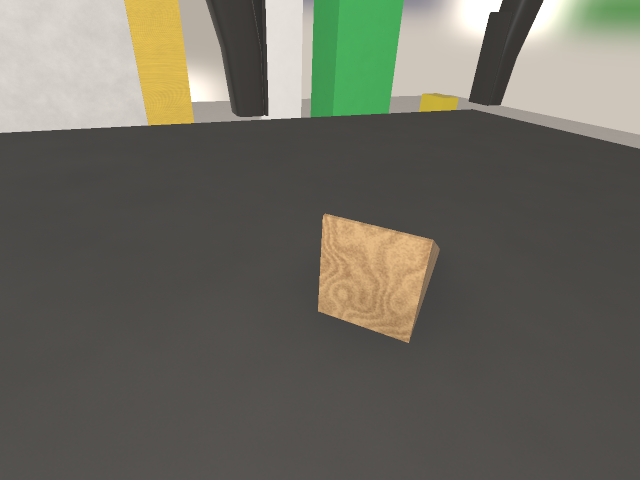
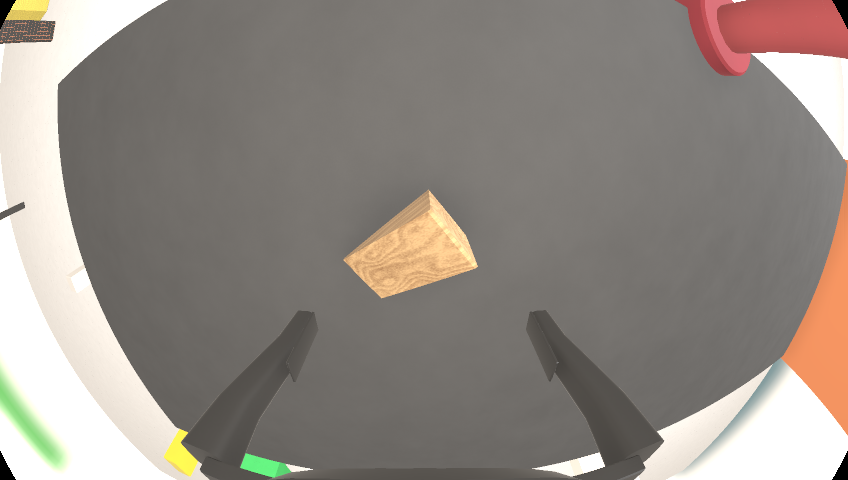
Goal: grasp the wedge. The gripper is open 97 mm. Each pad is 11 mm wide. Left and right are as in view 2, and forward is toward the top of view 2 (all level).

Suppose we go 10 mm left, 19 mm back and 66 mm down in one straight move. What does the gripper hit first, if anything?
Nothing
